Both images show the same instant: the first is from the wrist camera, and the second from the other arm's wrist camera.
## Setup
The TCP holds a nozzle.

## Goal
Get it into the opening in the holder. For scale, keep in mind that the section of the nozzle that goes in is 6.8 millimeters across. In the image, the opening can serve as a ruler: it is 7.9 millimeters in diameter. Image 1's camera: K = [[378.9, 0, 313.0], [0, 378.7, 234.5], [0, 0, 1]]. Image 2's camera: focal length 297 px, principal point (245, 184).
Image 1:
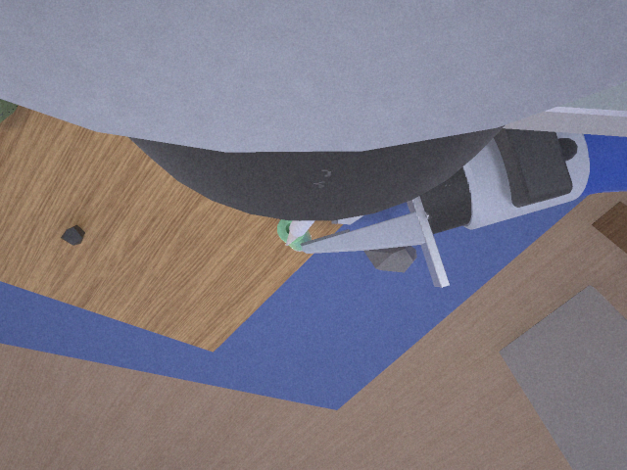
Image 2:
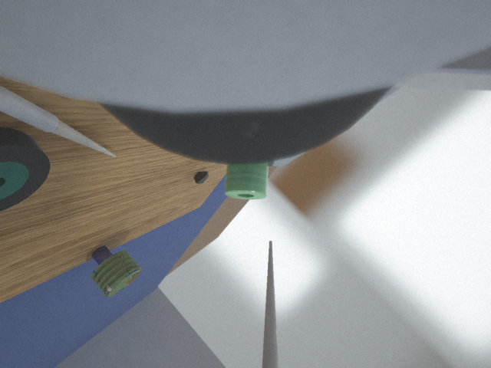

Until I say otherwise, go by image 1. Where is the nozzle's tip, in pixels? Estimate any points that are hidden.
(286, 244)

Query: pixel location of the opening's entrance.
(291, 228)

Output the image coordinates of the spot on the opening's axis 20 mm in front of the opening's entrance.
(287, 223)

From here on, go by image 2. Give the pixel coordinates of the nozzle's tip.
(270, 240)

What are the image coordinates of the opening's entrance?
(245, 195)

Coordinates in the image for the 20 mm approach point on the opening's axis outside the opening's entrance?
(242, 239)

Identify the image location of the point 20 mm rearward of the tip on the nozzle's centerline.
(270, 286)

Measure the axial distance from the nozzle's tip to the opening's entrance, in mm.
19.6

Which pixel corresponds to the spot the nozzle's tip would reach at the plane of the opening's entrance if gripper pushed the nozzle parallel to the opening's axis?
(272, 198)

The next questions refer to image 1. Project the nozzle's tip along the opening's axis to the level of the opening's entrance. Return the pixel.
(290, 248)

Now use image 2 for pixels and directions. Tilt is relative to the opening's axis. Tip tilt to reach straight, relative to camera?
13° toward the camera.

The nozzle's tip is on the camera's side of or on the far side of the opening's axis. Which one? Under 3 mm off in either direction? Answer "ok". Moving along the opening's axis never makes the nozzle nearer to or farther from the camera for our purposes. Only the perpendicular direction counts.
far side

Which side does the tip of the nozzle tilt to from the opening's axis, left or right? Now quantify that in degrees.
2° left

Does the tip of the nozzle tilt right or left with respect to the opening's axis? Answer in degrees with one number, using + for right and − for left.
-2

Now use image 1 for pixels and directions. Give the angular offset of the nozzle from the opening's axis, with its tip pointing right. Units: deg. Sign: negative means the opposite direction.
-13

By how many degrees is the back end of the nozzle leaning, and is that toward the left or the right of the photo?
13°, toward the right.

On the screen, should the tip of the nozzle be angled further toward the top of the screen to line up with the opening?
Yes

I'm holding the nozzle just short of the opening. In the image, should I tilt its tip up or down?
Up
